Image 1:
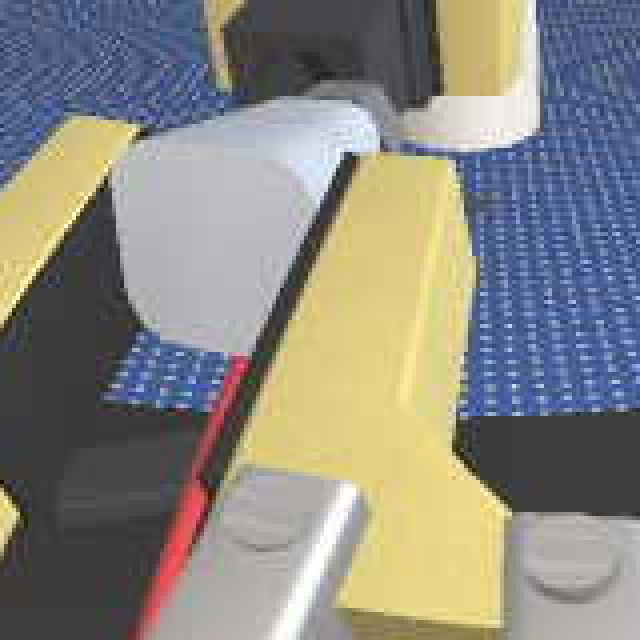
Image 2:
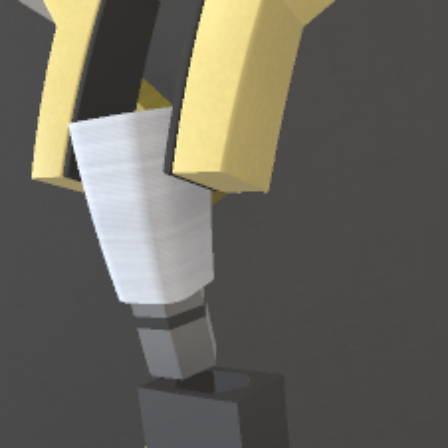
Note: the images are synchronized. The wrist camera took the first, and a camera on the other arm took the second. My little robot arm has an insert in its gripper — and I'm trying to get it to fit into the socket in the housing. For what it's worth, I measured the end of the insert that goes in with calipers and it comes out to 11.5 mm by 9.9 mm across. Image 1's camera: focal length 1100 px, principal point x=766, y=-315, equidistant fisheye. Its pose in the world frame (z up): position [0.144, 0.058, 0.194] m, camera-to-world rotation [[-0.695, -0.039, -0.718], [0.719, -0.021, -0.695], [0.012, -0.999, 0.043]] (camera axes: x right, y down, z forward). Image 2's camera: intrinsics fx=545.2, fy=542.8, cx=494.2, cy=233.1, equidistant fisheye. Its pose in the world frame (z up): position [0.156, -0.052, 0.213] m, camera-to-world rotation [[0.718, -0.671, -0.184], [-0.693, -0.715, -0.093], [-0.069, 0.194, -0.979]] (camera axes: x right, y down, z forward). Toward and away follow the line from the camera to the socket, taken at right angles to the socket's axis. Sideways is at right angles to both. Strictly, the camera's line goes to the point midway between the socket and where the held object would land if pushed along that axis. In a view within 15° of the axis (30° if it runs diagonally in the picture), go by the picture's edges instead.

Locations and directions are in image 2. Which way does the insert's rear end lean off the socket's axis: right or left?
left
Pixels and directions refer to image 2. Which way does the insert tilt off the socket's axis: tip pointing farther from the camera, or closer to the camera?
farther
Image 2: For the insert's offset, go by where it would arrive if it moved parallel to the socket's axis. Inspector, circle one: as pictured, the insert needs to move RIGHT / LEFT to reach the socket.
Right
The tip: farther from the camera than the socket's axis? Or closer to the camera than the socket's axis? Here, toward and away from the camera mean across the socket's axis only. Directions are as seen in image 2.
farther
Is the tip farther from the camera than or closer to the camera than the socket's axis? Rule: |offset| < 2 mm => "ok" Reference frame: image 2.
farther
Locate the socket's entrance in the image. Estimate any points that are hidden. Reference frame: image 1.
x=299, y=94
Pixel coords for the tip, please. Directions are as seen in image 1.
x=356, y=127
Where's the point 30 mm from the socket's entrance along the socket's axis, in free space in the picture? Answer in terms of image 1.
x=178, y=266
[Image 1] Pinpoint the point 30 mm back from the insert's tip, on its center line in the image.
x=242, y=230
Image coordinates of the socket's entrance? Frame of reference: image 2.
x=212, y=381
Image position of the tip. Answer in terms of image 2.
x=184, y=362
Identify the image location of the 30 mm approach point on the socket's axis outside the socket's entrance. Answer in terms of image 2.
x=208, y=156
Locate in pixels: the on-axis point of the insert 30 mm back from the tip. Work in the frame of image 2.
x=144, y=151
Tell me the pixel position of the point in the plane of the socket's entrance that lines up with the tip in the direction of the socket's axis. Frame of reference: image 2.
x=185, y=371
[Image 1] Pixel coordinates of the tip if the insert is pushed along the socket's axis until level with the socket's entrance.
x=360, y=120
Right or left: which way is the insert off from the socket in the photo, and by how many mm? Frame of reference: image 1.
Right, 6.6 mm
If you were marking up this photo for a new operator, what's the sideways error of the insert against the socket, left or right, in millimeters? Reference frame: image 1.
Right, 6.6 mm
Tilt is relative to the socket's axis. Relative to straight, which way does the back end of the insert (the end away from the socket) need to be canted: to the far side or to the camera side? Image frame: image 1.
Far side
